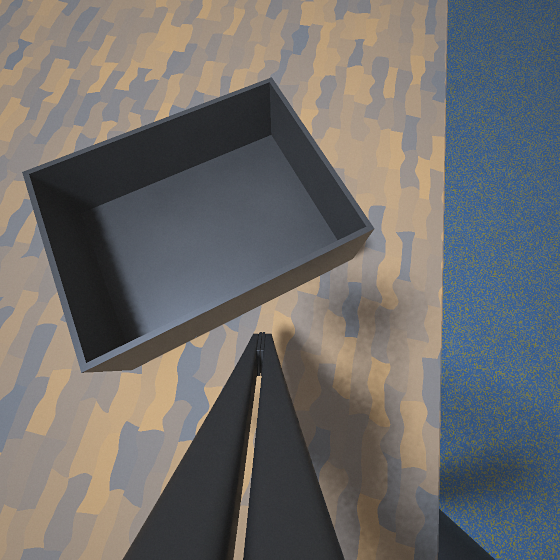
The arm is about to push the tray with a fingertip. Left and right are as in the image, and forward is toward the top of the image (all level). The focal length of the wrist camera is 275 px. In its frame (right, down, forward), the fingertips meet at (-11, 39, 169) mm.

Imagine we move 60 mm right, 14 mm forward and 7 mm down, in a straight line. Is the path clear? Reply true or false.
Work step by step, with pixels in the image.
Path of the gripper's tip: (262, 344) to (355, 322)
Height above the table: 52 mm to 45 mm
Nothing is in the way.
Answer: true

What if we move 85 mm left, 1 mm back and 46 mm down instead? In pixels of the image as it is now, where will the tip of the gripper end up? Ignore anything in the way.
(155, 349)

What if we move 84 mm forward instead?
(264, 220)

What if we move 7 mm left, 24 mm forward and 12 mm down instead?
(253, 308)

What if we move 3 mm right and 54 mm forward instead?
(268, 262)

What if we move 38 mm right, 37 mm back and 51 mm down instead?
(316, 398)

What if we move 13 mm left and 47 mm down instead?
(249, 347)
